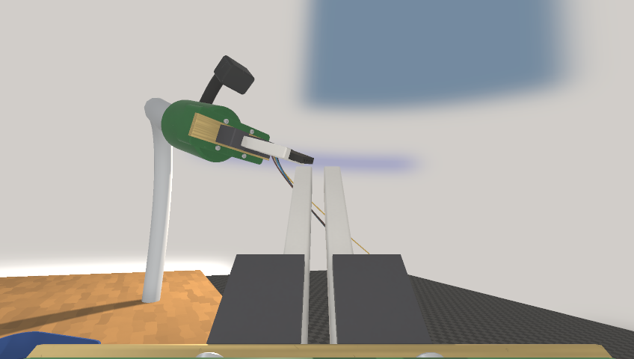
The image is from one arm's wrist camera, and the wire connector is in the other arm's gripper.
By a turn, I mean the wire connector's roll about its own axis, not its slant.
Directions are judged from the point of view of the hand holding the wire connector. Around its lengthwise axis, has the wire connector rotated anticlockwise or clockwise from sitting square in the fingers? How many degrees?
10° clockwise
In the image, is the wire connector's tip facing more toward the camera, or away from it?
Toward
